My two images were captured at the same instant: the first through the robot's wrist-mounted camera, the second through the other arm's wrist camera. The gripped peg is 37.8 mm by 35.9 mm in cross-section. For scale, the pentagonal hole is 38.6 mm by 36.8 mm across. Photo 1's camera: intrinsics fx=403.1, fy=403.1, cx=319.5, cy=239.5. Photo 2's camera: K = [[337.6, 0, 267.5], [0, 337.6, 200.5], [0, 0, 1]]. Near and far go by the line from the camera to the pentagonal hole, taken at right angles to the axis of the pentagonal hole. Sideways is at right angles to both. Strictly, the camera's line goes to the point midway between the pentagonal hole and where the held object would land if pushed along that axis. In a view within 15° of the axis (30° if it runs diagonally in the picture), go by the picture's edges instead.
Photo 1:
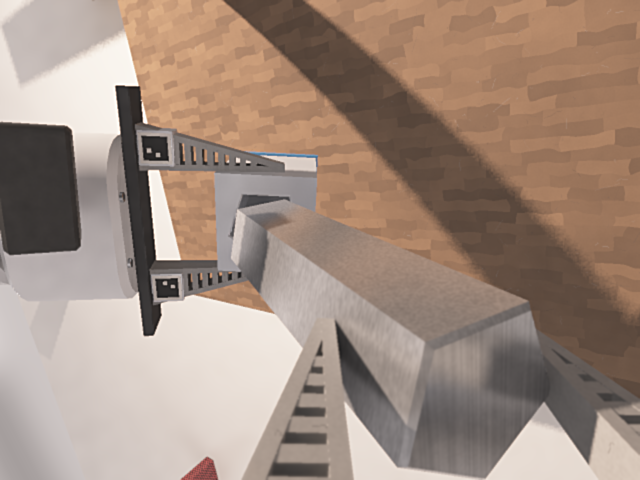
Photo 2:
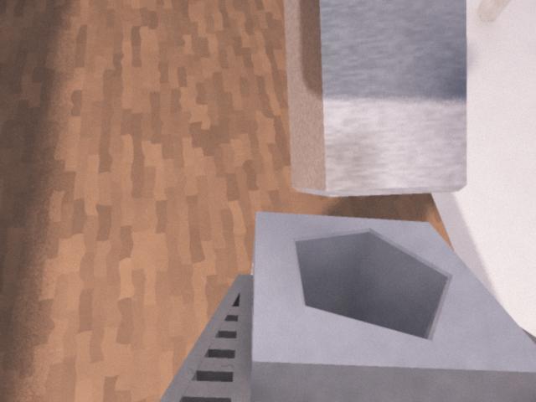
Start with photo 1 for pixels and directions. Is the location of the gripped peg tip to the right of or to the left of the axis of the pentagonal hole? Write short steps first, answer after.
Tip at (266, 236), pentagonal hole at (265, 226)
Gap along the axis ≈ 20.2 mm
Pushed straight in, it lands at (270, 223)
Its miss has a component of 3.6 px to the right
Scale that way ≈ 1.9 px/mm
Offset = 3.6 / 1.9 = 1.9 mm
Answer: Right

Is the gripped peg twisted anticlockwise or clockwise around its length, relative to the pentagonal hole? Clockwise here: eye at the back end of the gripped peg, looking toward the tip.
Anticlockwise

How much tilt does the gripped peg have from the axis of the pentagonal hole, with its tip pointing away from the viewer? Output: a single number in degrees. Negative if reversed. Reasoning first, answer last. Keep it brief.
Tip at (266, 236)
50 mm back along its center line: (305, 265)
If it were straight, that would be at (252, 282)
The difference has a component of 26.3 px toward the viewer
At about 2.45 px/mm, that's 26.3 / 2.45 = 10.7 mm
Its back end leans asin(10.7 / 50) = 12° that way, so its tip points away from the viewer
Answer: 12

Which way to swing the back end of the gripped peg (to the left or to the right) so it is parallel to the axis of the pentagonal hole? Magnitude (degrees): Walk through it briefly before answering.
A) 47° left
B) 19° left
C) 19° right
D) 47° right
Tip at (266, 236)
50 mm back along its center line: (305, 265)
If it were straight, that would be at (252, 282)
The difference has a component of 44.9 px to the right
At about 2.7 px/mm, that's 44.9 / 2.7 = 16.6 mm
Its back end leans asin(16.6 / 50) = 19° that way, so its tip points to the left
Answer: B

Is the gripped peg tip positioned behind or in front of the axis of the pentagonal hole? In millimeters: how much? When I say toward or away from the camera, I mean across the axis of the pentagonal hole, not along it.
In front, 2.3 mm

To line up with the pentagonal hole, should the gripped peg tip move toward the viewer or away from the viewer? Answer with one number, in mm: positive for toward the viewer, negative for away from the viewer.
-2.3

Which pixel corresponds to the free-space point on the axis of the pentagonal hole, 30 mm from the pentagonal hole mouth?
(258, 246)

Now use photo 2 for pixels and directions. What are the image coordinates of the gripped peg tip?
(376, 189)

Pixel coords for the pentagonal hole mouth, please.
(367, 270)

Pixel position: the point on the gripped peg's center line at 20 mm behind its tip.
(374, 96)

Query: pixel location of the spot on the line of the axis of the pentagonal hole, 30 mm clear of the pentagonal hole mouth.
(399, 151)

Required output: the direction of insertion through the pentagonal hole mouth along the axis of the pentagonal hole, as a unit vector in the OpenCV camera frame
[-0.08, 0.89, 0.45]

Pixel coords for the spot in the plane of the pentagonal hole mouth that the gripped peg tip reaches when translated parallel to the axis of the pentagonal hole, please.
(358, 263)
